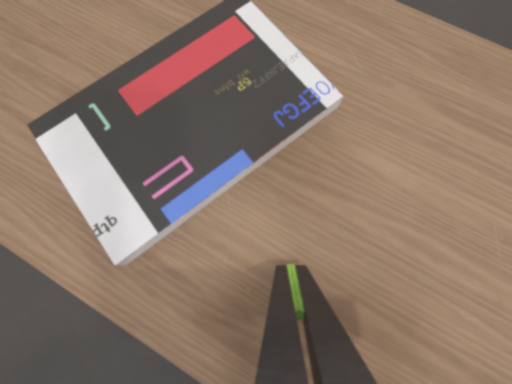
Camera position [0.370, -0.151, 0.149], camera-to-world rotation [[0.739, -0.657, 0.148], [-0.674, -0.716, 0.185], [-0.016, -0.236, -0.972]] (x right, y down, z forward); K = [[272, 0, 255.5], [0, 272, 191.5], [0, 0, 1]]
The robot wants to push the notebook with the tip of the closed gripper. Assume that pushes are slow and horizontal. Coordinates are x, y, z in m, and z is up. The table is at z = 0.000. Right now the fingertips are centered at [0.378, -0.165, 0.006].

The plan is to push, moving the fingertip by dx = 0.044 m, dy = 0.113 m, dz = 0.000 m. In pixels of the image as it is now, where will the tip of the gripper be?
[213, 74]

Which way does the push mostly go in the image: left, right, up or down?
up

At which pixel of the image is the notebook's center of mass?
[188, 116]

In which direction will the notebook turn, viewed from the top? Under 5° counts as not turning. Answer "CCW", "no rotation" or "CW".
CCW
